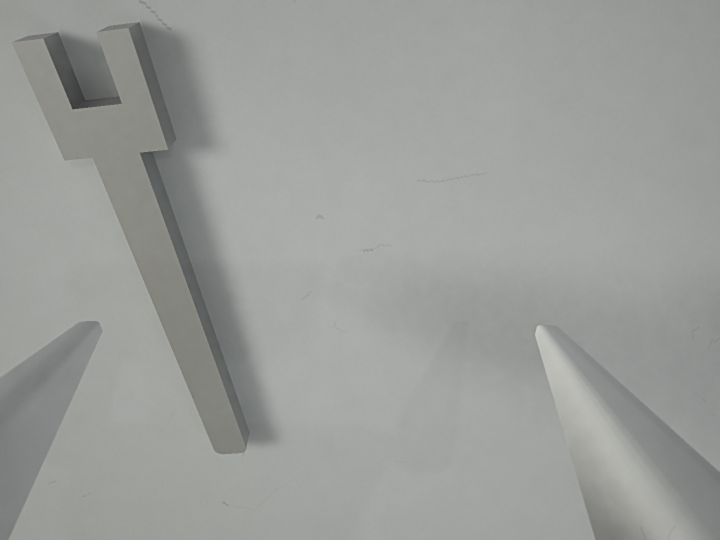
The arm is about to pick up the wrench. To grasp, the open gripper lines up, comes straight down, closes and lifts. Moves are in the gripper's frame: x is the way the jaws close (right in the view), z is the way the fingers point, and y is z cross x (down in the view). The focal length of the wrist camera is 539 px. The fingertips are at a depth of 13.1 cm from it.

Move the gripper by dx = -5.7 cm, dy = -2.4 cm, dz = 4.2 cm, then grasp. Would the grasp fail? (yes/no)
no

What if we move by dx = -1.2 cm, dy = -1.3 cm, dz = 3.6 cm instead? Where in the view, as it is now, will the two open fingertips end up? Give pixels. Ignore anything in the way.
[98, 207] and [469, 211]

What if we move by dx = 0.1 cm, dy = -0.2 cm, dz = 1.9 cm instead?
[130, 276] and [521, 279]
